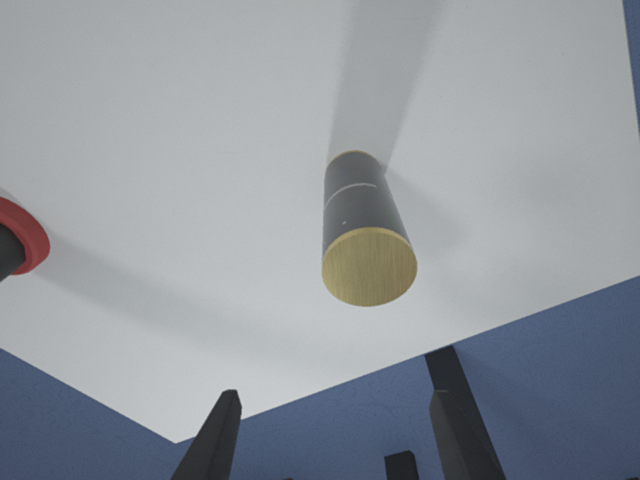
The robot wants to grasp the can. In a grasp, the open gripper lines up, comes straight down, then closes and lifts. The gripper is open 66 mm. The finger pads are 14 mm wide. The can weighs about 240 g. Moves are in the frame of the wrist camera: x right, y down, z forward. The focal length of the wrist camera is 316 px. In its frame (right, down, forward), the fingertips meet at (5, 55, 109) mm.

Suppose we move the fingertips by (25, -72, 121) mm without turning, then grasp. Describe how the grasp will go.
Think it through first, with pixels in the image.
Open fingertips: (315, 216) and (406, 215)
Their height above the table: 69 mm
Way in: clear.
The fingers overlap it by 65 mm from their tips.
Width at the pads: 52 mm
Once gripped, the pads press on it head-on.
Weight: about 240 g
Center of mass: (359, 214), 1 mm horizontally from the middle of where it's gripped
The pads can hold that.
Answer: It's held firmly, and lifts cleanly.
